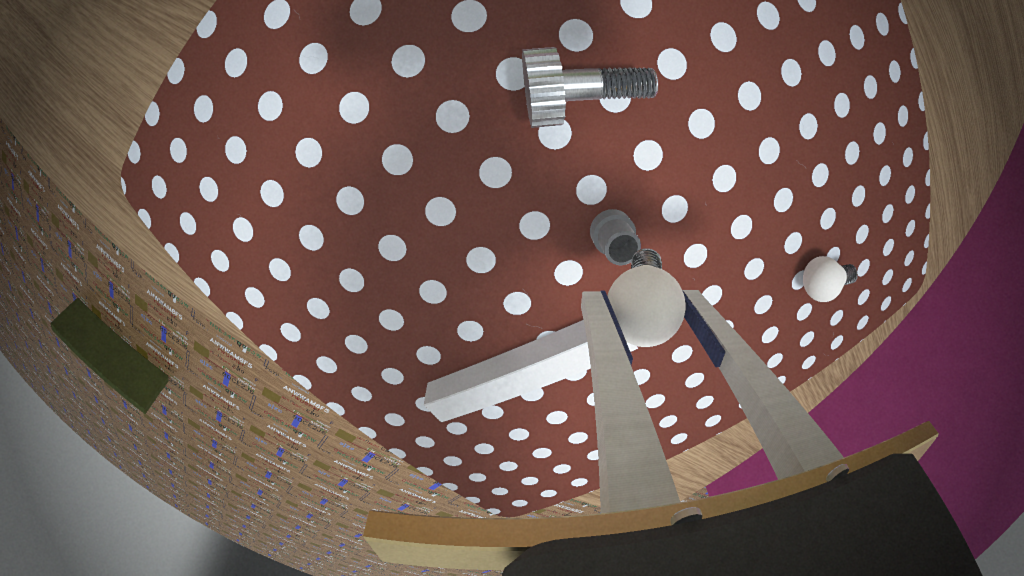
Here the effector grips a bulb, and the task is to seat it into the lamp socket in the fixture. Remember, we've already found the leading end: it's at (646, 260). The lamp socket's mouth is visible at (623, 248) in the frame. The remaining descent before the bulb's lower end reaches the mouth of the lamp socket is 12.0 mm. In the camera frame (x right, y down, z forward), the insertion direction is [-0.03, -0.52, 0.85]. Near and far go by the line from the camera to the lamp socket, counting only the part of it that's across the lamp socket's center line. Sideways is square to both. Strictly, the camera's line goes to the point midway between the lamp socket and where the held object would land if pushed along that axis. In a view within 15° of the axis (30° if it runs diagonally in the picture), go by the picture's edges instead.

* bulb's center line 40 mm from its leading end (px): (644, 333)
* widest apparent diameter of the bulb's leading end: 30 px
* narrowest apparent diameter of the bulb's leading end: 25 px
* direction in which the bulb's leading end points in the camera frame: [0.29, -0.59, 0.75]
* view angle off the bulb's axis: 33°
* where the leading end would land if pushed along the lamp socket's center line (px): (637, 247)
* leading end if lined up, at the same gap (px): (632, 262)
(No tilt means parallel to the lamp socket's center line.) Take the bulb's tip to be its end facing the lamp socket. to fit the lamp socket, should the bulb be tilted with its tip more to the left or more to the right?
left
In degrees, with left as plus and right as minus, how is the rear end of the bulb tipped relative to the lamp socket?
+18°
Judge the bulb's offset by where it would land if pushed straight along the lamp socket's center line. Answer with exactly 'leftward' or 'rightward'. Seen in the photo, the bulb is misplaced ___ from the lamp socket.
rightward
